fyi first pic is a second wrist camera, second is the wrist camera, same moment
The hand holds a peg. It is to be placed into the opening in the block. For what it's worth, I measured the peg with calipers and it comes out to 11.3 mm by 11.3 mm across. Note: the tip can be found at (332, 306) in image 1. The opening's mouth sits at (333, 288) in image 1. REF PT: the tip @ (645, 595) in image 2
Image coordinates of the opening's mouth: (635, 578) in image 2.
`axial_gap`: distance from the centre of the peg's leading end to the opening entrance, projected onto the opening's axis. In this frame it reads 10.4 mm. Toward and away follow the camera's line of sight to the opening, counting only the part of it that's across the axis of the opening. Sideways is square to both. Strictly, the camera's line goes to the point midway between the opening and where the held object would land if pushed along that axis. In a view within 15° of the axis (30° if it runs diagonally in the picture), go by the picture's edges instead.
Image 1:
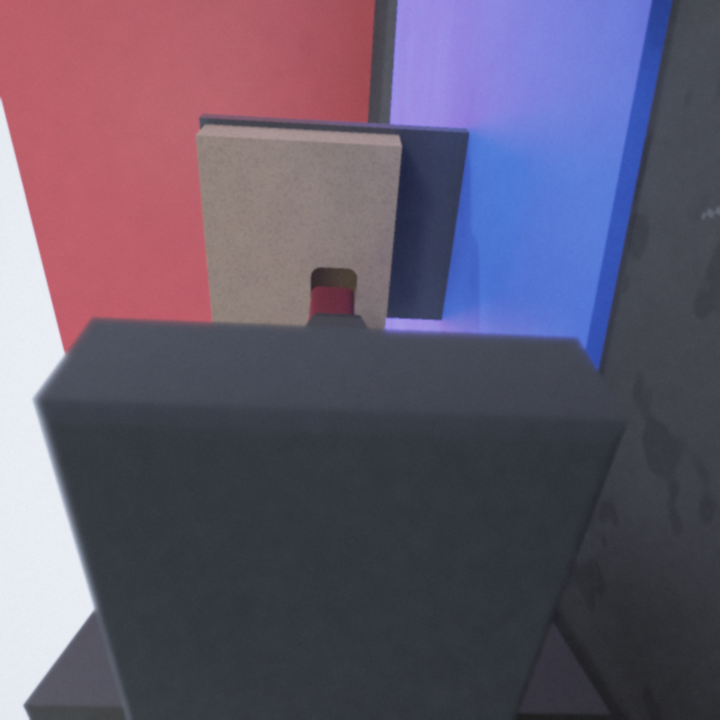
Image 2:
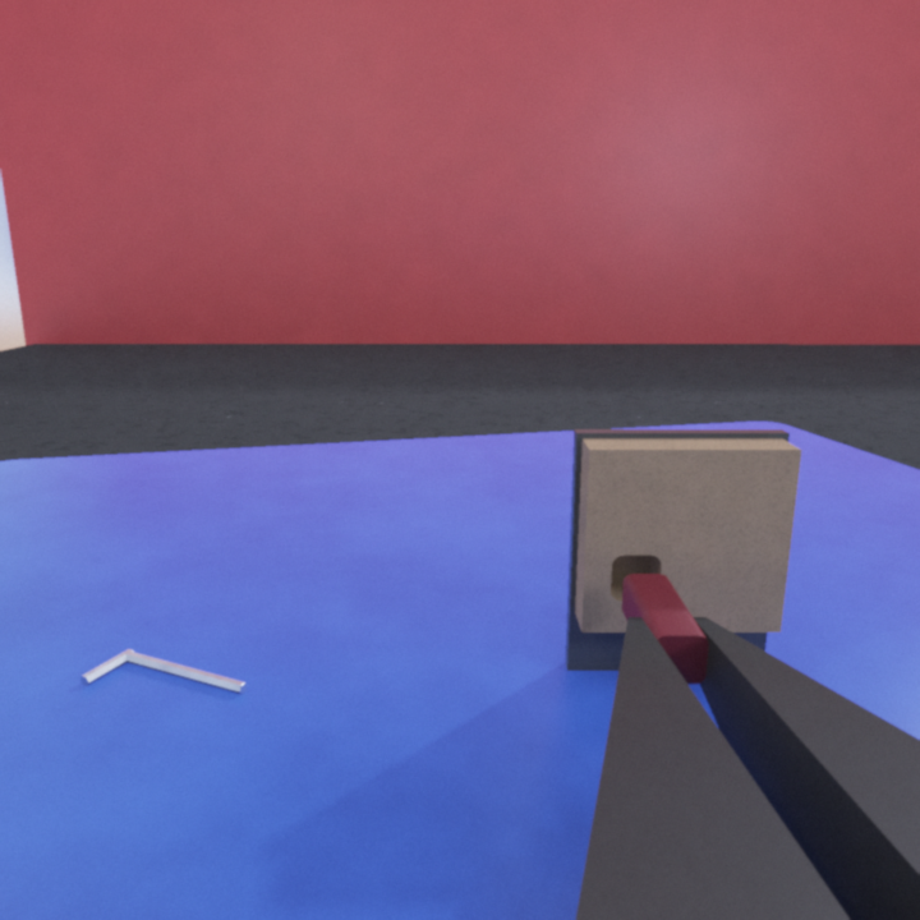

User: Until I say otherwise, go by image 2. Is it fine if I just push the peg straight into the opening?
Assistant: Yes. It's lined up and straight, so slide it straight in.
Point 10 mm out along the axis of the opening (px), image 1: (332, 305)
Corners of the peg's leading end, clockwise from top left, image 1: (311, 286), (354, 288), (352, 325), (310, 323)
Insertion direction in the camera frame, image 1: [-0.01, -0.55, 0.84]
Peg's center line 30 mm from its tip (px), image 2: (677, 655)
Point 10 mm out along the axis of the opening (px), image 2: (644, 594)
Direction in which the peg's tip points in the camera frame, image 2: [0.00, -0.26, 0.97]
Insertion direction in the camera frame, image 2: [0.00, -0.26, 0.97]
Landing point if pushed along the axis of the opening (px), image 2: (636, 578)
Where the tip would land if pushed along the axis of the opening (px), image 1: (333, 288)
